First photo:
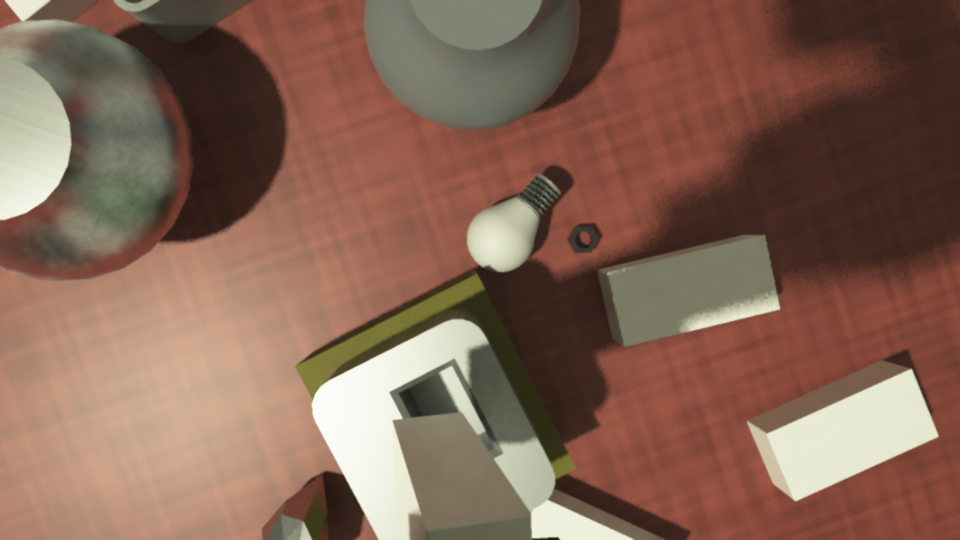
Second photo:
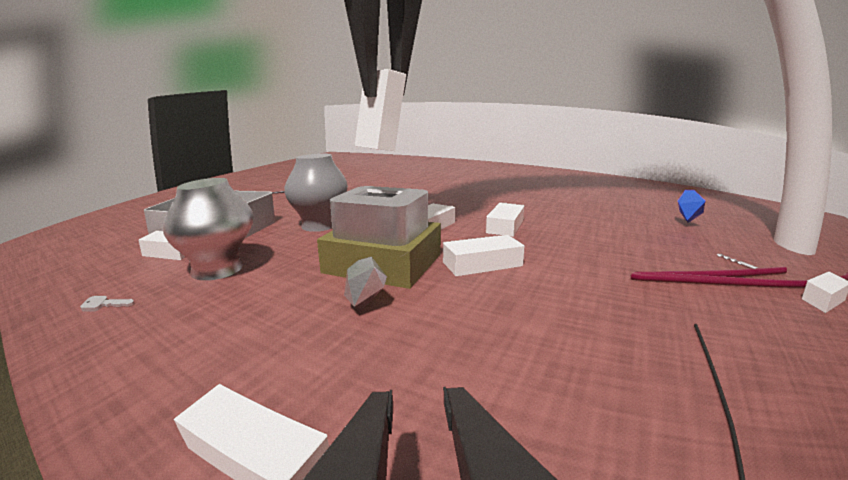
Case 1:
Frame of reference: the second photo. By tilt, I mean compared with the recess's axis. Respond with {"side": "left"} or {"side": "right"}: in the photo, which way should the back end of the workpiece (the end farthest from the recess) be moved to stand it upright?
{"side": "left"}

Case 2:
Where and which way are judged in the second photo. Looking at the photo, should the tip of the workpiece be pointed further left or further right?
It should be pointed further right.

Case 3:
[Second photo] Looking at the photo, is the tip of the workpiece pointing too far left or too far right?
It's pointing too far left.

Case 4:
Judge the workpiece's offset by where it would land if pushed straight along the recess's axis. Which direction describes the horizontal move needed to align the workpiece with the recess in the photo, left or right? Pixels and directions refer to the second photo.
Right

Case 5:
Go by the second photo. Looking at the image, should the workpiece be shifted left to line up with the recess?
No

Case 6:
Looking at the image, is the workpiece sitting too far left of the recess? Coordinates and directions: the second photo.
Yes

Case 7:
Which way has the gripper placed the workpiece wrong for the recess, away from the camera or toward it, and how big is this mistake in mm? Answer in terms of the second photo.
Toward the camera, 3.6 mm.

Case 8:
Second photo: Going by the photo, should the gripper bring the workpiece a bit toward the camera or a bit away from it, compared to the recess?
A bit away from the camera, 3.6 mm.

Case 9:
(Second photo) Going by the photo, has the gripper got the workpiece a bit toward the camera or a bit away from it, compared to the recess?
A bit toward the camera, 3.6 mm.

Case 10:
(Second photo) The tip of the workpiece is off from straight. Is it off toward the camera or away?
toward

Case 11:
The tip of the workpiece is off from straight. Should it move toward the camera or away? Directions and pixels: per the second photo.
away

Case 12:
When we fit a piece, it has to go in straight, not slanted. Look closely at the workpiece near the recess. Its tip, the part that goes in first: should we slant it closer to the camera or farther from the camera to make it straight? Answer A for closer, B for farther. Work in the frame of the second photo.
B
